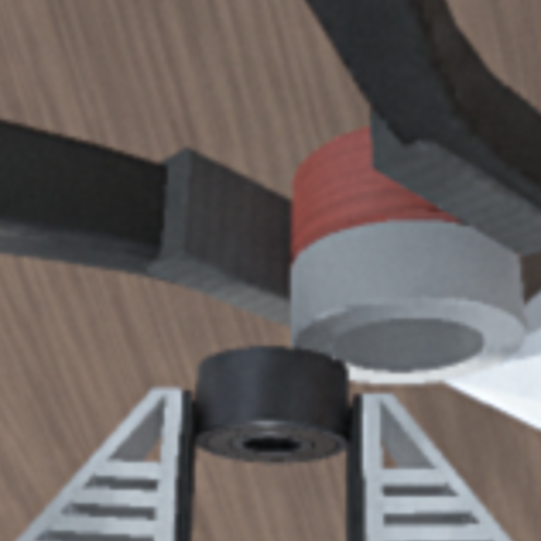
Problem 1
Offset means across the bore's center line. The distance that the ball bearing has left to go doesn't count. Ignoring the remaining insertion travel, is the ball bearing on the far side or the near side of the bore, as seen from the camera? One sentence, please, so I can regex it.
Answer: It is on the near side.
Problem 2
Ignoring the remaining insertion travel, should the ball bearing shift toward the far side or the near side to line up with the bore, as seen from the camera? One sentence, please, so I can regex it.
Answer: It should shift toward the far side.
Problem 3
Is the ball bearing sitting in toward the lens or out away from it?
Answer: in
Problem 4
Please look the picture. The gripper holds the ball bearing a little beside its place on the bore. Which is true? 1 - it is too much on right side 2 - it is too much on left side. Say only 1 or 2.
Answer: 2
